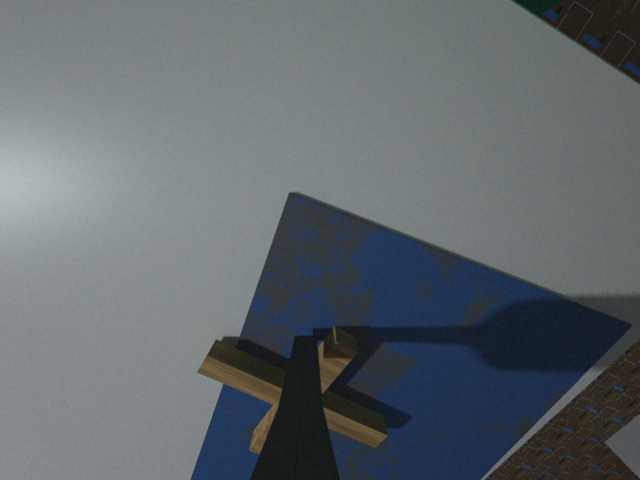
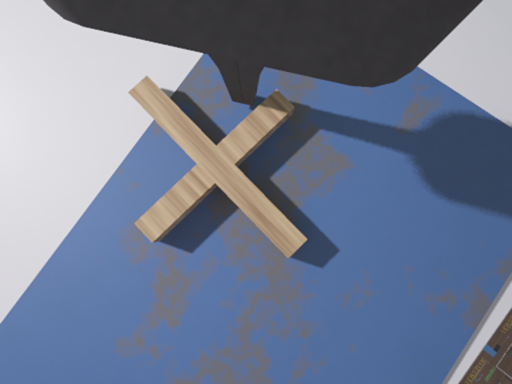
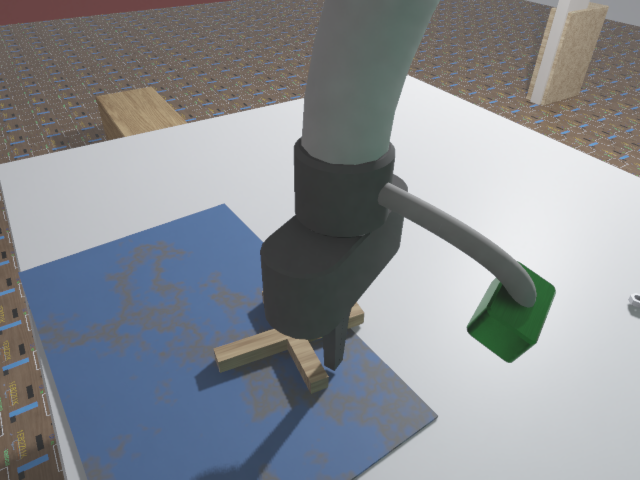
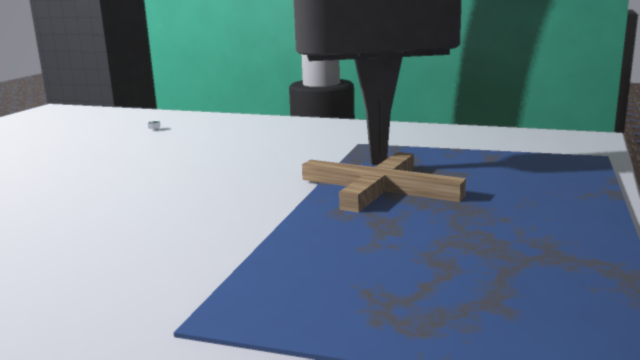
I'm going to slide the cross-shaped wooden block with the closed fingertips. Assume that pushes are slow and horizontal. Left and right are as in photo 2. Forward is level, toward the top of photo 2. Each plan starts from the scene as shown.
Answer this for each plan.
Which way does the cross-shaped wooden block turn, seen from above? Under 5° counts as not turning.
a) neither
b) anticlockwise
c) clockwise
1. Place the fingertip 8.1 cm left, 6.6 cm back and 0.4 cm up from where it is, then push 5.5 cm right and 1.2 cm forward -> b
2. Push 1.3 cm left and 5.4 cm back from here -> c
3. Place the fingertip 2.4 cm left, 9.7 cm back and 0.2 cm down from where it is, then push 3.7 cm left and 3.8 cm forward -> c
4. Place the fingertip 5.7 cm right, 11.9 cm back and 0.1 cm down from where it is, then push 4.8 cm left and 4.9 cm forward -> a
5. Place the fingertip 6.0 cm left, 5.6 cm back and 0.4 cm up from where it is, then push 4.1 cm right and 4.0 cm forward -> c
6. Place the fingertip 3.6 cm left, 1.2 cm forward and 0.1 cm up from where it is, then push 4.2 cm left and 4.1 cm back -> b
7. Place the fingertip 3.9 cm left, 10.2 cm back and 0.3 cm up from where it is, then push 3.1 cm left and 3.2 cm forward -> c
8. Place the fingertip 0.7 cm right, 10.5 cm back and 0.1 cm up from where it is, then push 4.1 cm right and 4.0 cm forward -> b
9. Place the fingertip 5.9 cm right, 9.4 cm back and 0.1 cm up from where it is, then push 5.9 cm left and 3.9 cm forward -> c
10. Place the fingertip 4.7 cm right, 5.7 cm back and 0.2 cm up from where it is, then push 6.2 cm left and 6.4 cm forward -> b
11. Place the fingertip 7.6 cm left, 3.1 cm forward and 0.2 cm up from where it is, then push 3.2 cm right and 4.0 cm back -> a
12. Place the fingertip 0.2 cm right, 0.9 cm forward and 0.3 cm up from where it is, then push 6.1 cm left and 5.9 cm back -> b
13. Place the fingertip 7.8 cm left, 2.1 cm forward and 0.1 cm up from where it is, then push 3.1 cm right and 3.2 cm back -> a
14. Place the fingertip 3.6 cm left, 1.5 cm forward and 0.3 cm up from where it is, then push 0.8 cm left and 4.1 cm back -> b
